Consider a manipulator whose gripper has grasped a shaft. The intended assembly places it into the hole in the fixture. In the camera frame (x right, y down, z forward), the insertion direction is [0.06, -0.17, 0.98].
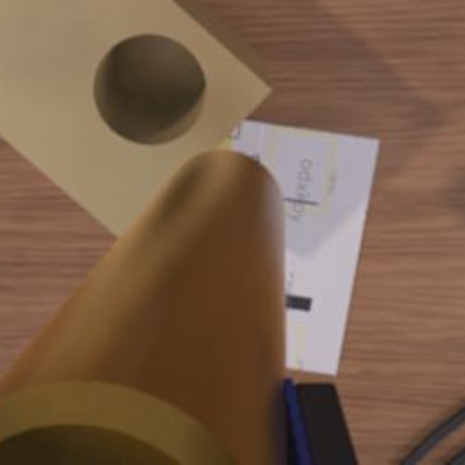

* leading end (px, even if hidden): (223, 209)
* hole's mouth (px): (149, 90)
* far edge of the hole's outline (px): (141, 144)
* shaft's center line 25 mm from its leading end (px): (213, 237)
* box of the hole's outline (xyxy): [93, 34, 206, 144]
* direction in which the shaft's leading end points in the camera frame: [0.15, 0.00, 0.99]
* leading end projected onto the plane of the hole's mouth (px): (223, 160)
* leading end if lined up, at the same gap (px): (135, 125)
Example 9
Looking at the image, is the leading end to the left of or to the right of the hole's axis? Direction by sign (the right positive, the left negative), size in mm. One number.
22.3
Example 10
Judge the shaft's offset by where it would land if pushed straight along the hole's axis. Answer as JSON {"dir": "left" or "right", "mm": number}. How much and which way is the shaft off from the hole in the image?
{"dir": "right", "mm": 22.3}
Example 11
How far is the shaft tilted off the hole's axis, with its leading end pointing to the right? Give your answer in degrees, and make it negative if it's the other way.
6
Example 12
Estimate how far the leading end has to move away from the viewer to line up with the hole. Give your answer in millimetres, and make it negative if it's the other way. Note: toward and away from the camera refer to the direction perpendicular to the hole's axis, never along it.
-15.8
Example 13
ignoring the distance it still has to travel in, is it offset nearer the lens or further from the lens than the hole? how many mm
further from the lens, 15.8 mm
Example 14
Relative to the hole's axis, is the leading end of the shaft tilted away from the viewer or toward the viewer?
away
